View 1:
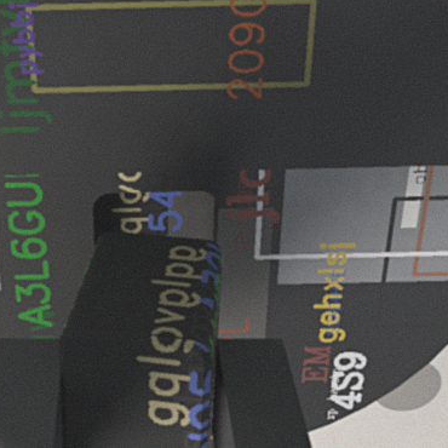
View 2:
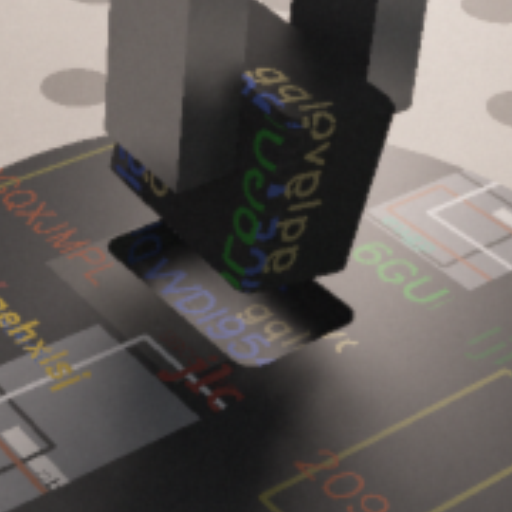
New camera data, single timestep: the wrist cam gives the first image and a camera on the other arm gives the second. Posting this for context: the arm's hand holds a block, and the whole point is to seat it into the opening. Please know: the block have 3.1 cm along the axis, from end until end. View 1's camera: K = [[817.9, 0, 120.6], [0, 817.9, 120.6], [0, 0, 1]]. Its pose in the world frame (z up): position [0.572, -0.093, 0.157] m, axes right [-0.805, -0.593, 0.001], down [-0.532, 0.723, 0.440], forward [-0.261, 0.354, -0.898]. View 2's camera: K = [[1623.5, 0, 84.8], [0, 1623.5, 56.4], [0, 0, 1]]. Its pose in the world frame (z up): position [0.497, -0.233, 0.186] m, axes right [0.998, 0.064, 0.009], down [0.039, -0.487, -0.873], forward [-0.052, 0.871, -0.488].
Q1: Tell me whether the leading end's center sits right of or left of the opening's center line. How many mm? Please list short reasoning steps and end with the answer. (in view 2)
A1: Leading end at (223, 219), opening at (227, 279)
Gap along the axis ≈ 10.8 mm
Pushed straight in, it lands at (220, 272)
Its miss has a component of 7.8 px left
Scale that way ≈ 6.11 px/mm
Offset = 7.8 / 6.11 = 1.3 mm
So: 1.3 mm left
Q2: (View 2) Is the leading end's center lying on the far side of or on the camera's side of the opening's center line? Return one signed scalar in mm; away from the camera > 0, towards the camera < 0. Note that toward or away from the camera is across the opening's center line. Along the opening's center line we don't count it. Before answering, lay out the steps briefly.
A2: View 2: leading end at (223, 219), opening at (227, 279)
View 1: leading end at (157, 321), opening at (156, 277)
Let g be the gap along the axis, d the offset away from view 2's camera, and s the offset to the right in view 2
s ≈ -1.3 mm
In view 2 it looks 9.6 mm out along the axis: 0.8 g + 0.6 d = 9.6
In view 1 it looks -0.2 mm across the axis (right is positive): -0.68 d - 0.73 s = -0.2
Solving: g = 10.7 mm, d = 1.7 mm
So: +1.7
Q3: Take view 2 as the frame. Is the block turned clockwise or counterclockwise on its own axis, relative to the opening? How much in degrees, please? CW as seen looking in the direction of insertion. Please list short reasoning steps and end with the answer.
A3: Across its leading end, its midline runs from (159, 160) to (293, 283)
Matched to the opening, that would run from (157, 161) to (296, 282)
So it's rolled about 1° clockwise
So: 1° clockwise
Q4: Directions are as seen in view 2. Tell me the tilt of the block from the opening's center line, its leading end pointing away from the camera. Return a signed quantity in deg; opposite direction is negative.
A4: -3
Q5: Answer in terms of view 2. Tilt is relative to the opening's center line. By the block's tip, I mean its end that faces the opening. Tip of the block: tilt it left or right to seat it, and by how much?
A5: Right by 10°
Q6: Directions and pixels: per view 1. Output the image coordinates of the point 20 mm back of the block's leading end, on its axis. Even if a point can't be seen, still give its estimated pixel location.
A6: (142, 393)
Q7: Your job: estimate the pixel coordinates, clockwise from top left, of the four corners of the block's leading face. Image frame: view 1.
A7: (103, 232), (218, 242), (208, 405), (103, 392)
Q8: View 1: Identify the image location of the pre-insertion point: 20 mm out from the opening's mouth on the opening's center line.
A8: (160, 347)
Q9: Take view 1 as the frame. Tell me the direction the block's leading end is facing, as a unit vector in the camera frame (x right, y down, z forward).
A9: [0.17, -0.37, 0.91]
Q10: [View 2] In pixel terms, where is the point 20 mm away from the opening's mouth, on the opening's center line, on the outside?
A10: (234, 177)
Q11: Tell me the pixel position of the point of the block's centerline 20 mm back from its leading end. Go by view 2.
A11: (252, 112)
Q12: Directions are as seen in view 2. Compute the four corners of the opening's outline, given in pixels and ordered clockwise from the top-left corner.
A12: (98, 243), (210, 199), (364, 317), (247, 372)
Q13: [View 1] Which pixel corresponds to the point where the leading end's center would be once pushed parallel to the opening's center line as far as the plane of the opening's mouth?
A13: (155, 286)
